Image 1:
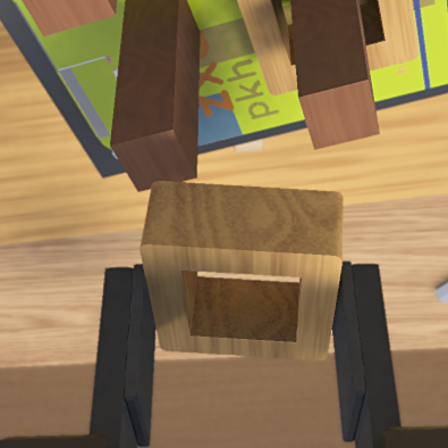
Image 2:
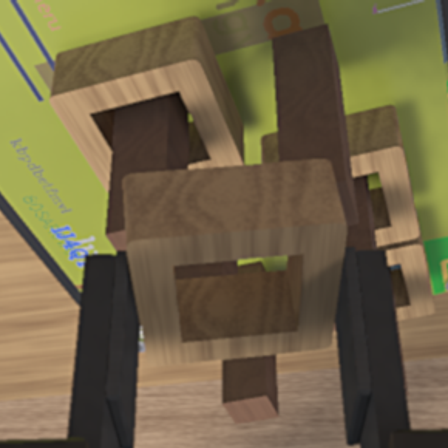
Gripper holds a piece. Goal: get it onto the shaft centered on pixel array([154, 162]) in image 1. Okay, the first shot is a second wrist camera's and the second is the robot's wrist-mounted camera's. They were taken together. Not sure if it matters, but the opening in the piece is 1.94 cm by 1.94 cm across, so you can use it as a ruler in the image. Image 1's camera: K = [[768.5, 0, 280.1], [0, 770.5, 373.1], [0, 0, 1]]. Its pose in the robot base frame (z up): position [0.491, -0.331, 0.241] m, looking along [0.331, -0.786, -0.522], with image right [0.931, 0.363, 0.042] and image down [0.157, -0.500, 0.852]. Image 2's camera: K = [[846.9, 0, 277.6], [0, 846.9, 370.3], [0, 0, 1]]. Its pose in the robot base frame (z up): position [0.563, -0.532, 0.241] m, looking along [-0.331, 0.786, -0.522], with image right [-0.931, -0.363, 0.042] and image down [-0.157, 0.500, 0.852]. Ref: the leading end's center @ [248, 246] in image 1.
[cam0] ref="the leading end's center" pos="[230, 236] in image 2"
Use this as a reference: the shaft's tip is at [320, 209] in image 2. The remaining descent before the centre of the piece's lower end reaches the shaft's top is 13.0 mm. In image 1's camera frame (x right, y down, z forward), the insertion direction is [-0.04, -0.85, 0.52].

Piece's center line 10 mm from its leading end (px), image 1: [243, 291]
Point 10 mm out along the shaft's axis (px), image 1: [152, 203]
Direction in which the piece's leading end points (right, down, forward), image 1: [0.05, -0.87, 0.50]
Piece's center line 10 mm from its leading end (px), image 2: [237, 283]
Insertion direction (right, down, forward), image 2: [-0.04, -0.85, 0.52]
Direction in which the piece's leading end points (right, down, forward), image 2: [-0.14, -0.83, 0.54]
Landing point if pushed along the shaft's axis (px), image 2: [229, 179]
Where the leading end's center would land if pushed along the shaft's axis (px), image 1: [246, 194]

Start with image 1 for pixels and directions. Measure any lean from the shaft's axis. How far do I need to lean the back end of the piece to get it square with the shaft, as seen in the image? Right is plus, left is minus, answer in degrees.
5°

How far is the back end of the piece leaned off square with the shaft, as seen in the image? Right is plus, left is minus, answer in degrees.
-5°

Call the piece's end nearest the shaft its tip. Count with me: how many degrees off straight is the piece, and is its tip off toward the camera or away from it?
2 degrees, toward the camera.

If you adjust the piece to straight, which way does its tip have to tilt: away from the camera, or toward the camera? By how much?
Away from the camera, 2 degrees

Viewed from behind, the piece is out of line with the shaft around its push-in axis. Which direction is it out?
Clockwise

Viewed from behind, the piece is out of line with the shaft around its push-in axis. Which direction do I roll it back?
Counterclockwise

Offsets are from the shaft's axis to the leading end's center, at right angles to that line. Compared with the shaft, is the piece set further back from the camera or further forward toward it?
Further back

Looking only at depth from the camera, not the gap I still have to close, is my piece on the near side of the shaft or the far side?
It's on the far side.

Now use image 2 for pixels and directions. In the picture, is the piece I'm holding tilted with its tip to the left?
Yes
